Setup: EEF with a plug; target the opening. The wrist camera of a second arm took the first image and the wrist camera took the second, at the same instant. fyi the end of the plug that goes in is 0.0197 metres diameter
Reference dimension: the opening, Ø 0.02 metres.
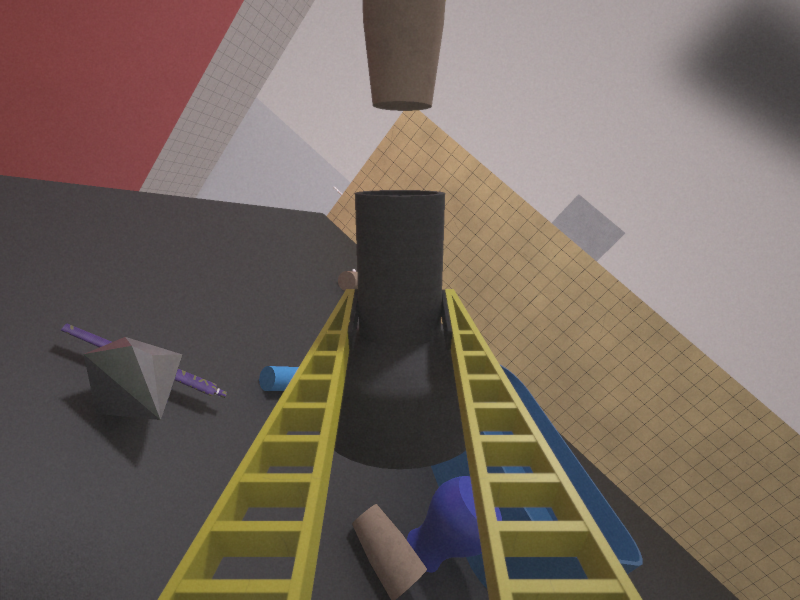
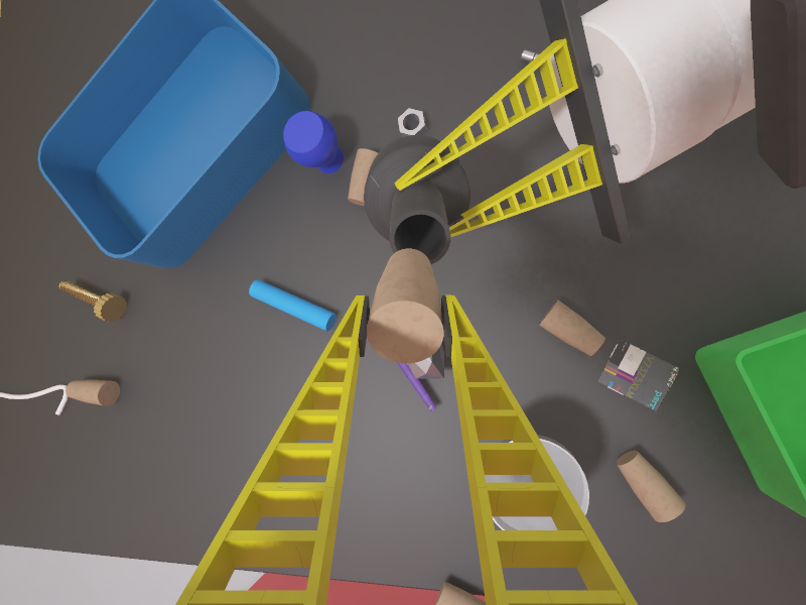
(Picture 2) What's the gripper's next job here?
Tilt the plug's back end 2.3° to the right, pivoting on its tip. Shift the plug 4.5 mm to the right and 1.3 mm toward the viewer. Then push it straight in.
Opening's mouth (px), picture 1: (399, 192)
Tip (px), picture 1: (402, 106)
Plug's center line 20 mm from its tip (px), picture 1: (403, 16)
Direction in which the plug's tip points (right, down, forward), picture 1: [-0.02, 0.96, 0.28]
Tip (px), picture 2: (409, 268)
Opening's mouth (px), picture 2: (420, 239)
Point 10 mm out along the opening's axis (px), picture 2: (420, 250)
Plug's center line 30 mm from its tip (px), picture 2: (405, 318)
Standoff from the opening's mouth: 21.2 mm
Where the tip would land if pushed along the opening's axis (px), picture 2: (408, 243)
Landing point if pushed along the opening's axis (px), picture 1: (402, 191)
